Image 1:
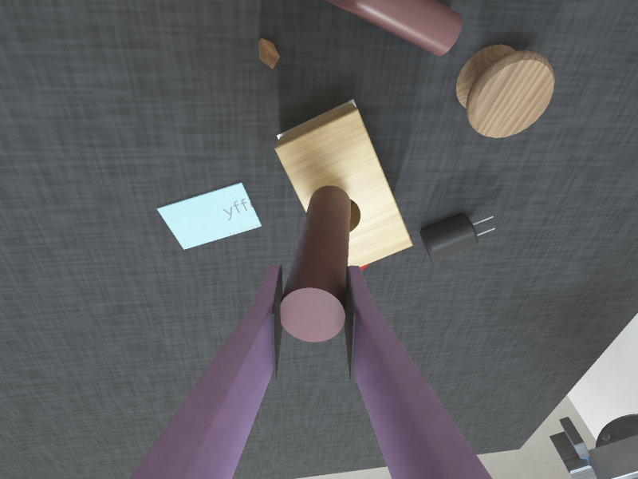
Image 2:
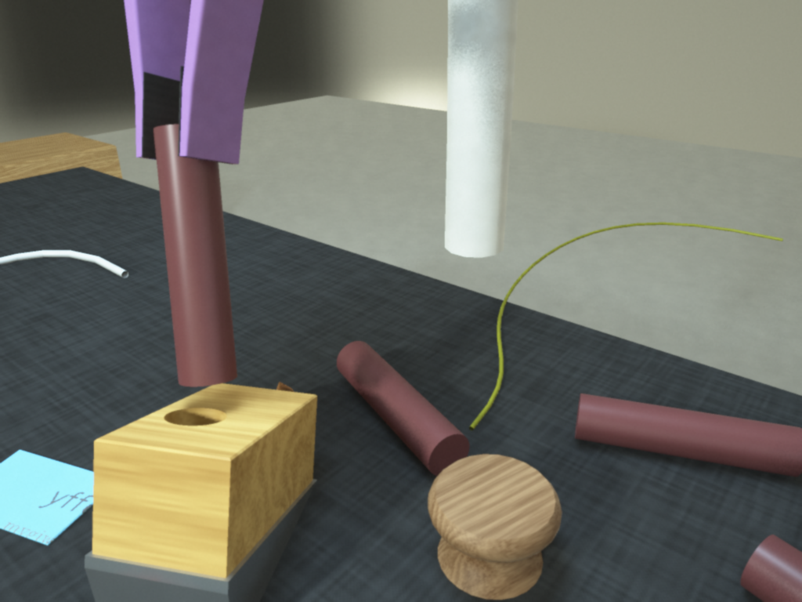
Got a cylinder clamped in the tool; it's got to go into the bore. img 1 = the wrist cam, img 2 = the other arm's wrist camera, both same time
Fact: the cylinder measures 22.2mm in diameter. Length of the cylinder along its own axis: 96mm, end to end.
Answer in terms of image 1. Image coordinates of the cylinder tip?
[330, 205]
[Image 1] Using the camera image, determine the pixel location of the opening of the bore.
[340, 216]
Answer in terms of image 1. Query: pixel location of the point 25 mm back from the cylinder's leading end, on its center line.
[326, 225]
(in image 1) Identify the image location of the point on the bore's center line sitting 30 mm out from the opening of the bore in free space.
[344, 235]
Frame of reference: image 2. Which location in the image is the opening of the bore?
[195, 416]
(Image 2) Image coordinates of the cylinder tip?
[208, 379]
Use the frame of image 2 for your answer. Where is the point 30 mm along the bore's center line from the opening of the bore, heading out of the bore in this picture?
[198, 337]
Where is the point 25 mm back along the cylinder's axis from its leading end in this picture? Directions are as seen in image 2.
[202, 316]
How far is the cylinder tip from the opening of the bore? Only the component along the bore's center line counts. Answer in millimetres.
11.5 mm
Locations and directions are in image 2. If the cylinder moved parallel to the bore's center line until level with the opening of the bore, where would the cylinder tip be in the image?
[207, 407]
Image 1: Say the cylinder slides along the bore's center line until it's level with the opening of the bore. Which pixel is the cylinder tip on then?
[329, 198]
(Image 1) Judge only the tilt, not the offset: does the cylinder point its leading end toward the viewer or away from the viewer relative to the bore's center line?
Toward
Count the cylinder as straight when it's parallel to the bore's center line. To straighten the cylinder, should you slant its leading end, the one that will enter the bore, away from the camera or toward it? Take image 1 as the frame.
away
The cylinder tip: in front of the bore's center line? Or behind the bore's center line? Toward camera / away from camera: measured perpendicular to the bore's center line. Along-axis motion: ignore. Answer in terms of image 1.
In front
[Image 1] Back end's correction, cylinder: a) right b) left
a
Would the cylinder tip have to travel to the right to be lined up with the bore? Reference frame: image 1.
Yes
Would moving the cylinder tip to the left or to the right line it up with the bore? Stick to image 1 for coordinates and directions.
Right
